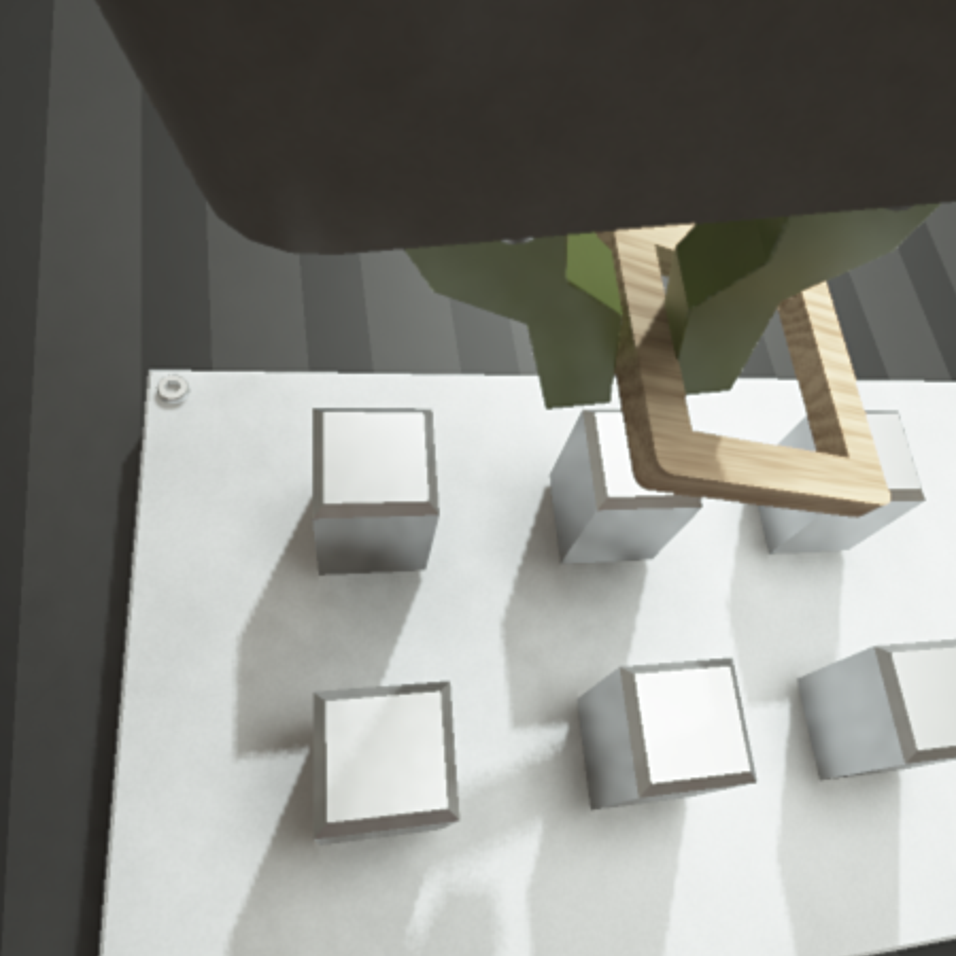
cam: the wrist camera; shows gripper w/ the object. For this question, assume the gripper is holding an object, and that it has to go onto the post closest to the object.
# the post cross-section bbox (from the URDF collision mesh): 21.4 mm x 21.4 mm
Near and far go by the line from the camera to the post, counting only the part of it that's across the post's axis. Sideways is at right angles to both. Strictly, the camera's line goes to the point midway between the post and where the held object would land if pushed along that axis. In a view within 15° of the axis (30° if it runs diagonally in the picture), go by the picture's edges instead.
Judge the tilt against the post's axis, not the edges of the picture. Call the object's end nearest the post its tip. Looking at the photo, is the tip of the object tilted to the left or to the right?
To the left.
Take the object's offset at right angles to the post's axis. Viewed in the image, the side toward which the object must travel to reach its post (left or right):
Left
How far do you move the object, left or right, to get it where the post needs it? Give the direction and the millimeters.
3 mm left
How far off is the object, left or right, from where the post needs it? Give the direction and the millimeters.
3 mm right
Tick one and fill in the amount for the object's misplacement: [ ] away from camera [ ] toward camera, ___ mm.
Toward camera, 1 mm
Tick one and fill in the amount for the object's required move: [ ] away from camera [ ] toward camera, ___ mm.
Away from camera, 1 mm
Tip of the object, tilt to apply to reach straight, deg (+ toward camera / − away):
-13°
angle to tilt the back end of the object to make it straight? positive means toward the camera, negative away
+13°
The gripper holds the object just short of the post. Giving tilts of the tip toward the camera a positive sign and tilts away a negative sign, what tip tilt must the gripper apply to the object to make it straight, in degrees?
-13°
